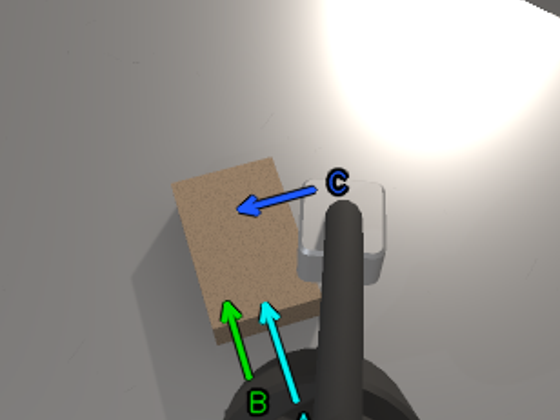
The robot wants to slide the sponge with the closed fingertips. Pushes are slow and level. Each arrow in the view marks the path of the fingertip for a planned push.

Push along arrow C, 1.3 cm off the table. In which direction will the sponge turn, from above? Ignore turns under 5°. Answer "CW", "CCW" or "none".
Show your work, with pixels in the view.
The push goes from (313, 189) to (241, 209).
In the view, it goes mostly left.
The center of mass is at (245, 248).
The push's line passes above the center of mass.
Pushing left, above the center of mass, turns it counterclockwise.
Answer: CCW
